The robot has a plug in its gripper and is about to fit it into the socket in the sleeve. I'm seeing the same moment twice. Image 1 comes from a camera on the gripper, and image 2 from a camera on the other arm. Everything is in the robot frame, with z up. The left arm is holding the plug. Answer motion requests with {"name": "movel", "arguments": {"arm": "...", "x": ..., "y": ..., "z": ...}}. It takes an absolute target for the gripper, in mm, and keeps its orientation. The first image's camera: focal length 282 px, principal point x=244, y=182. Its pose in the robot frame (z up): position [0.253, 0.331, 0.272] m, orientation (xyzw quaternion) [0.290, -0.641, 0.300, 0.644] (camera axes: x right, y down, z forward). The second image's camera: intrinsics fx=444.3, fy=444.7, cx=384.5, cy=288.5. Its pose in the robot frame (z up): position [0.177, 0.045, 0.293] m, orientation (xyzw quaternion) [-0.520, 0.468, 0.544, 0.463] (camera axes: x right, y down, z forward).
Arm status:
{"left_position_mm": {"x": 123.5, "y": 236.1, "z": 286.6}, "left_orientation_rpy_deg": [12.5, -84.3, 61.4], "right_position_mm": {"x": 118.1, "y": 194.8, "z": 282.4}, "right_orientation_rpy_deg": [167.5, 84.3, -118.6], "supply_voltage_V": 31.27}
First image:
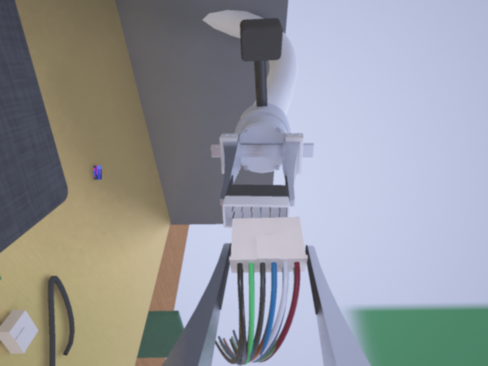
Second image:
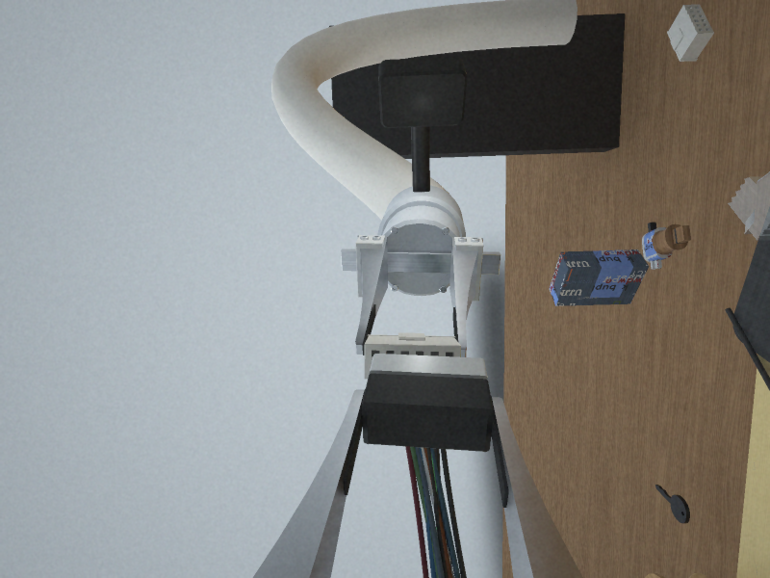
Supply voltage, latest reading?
31.27 V
